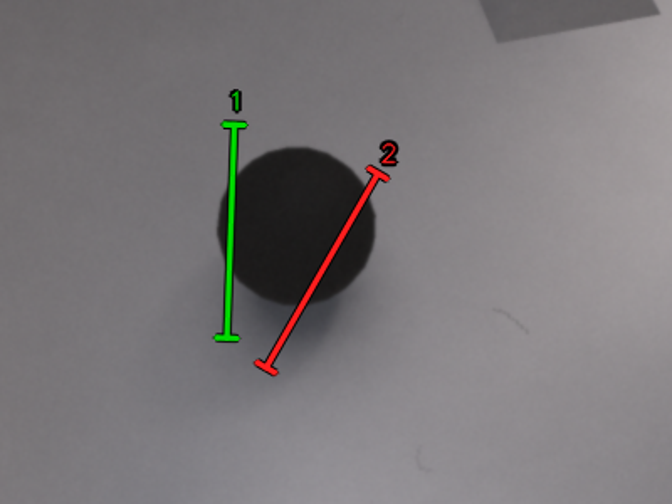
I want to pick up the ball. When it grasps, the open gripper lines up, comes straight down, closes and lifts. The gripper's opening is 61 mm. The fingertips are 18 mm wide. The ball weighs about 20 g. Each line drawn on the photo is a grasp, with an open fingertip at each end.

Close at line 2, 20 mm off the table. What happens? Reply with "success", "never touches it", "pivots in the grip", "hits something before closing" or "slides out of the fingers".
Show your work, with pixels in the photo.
Open fingertips: [266, 367] and [377, 173]
Way in: clear.
The fingers overlap it by 19 mm from their tips.
Width at the pads: 38 mm
Once gripped, the pads press on it about 10° from head-on.
Weight: about 20 g
Center of mass: [296, 226], 11 mm horizontally from the middle of where it's gripped
The pads can hold that.
Answer: success
